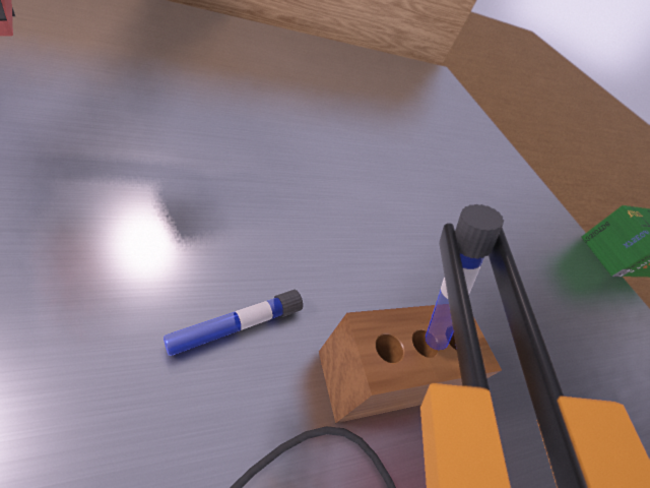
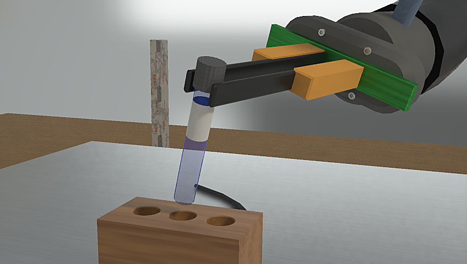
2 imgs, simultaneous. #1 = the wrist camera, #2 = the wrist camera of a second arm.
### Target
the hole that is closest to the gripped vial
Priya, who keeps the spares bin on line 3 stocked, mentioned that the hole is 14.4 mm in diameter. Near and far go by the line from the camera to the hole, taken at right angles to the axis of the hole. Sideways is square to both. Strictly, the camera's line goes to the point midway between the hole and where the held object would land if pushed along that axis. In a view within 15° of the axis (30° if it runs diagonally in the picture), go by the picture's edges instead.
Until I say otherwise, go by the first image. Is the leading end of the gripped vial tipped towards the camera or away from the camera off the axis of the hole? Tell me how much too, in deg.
11.1 degrees away
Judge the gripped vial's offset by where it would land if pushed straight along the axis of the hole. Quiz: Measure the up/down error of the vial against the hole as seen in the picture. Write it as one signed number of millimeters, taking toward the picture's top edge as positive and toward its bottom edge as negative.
-2 mm
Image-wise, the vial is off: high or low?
Low
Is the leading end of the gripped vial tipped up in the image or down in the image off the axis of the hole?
Down
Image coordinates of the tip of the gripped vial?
x=436, y=340
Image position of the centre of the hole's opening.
x=425, y=343
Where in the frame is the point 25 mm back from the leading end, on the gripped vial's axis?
x=447, y=309
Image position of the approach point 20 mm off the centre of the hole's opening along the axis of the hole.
x=447, y=325
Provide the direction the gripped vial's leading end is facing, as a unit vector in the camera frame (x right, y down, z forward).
[0.02, 0.72, 0.69]
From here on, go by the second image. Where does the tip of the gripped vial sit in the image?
x=183, y=199
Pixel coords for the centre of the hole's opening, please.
x=182, y=215
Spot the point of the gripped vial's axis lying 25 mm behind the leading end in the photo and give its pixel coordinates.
x=192, y=158
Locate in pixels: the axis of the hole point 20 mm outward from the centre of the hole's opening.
x=182, y=178
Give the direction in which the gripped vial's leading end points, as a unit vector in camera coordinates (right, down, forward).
[-0.21, 0.88, 0.43]
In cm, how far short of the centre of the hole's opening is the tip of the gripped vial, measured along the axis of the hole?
0.8 cm
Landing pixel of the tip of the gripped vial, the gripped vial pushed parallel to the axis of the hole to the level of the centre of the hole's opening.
x=183, y=213
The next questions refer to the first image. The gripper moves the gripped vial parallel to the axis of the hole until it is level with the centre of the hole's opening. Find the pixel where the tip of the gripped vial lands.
x=428, y=347
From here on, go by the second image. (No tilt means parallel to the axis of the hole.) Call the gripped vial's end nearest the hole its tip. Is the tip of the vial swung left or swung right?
It's swung left.
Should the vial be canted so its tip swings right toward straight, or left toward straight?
Right
